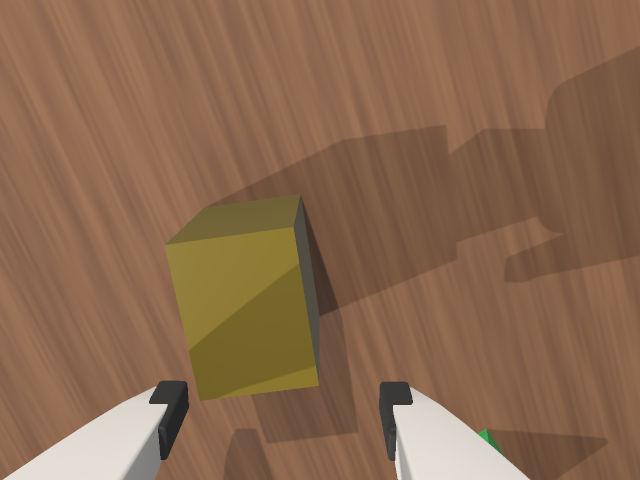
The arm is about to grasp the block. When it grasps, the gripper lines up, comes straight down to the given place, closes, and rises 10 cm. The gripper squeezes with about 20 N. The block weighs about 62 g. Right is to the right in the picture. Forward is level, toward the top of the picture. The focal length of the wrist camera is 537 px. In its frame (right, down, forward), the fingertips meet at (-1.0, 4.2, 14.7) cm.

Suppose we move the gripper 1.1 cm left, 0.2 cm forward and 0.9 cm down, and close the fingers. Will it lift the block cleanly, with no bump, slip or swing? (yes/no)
yes
